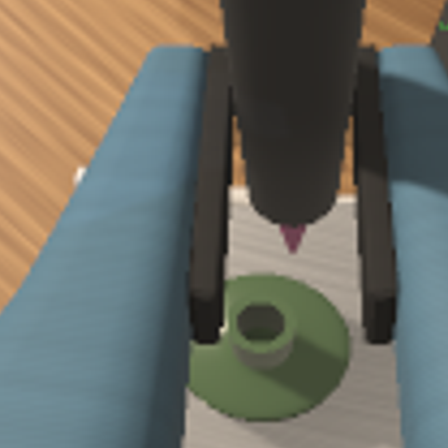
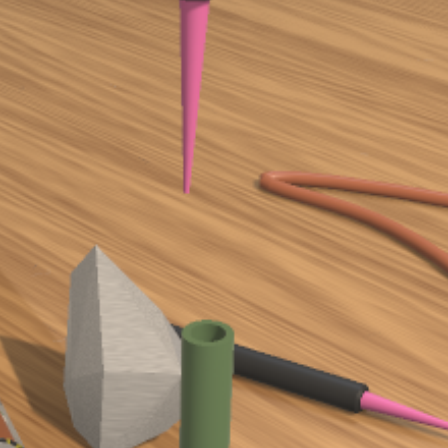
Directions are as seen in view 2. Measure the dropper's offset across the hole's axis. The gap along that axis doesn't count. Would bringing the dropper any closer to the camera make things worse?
Yes
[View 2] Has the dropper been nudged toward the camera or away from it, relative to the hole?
Toward it
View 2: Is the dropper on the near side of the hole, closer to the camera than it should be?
Yes
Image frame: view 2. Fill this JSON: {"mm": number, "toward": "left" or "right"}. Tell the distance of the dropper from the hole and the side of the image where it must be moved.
{"mm": 5, "toward": "right"}
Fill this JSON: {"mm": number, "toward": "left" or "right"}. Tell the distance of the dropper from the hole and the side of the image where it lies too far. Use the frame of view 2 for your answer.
{"mm": 5, "toward": "left"}
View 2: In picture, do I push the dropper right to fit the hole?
Yes
